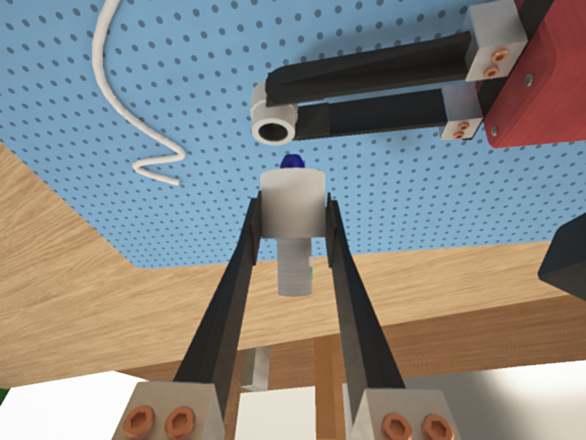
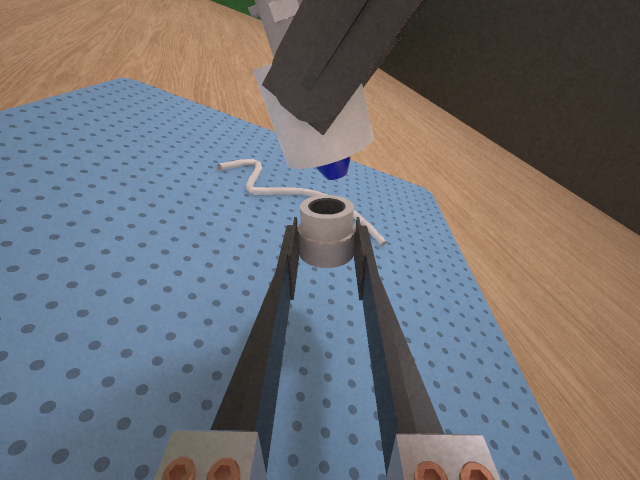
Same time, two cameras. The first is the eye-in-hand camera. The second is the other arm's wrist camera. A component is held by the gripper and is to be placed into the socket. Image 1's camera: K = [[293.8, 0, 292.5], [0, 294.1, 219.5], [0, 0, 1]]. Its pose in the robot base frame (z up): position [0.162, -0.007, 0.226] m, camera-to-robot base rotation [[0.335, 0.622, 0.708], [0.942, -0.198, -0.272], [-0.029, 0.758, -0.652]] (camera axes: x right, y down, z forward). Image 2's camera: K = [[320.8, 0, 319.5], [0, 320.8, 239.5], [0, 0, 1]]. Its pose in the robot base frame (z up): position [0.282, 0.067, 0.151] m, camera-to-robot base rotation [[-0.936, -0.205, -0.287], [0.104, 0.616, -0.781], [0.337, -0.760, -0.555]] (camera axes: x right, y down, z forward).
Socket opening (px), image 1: (273, 132)
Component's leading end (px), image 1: (292, 156)
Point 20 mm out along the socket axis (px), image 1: (271, 164)
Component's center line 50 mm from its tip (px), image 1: (294, 255)
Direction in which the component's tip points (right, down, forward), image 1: [-0.02, -1.00, 0.06]
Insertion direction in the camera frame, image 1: [0.02, -0.94, 0.35]
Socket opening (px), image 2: (326, 205)
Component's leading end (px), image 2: (337, 175)
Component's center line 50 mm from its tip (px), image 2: (291, 21)
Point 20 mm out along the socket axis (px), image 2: (327, 161)
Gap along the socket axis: 18 mm
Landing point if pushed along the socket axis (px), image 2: (335, 218)
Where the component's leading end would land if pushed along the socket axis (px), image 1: (292, 125)
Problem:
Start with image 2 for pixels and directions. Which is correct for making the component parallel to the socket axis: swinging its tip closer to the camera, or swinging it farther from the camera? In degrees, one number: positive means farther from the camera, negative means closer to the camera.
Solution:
+1
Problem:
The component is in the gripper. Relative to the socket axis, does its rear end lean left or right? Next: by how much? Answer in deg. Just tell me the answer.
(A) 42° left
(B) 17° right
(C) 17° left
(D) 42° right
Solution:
C
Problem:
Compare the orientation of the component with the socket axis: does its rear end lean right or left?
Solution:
Left
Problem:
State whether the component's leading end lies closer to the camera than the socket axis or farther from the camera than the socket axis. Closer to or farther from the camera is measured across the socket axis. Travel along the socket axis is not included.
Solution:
Closer
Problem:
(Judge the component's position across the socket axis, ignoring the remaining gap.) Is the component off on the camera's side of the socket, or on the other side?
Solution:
the camera's side
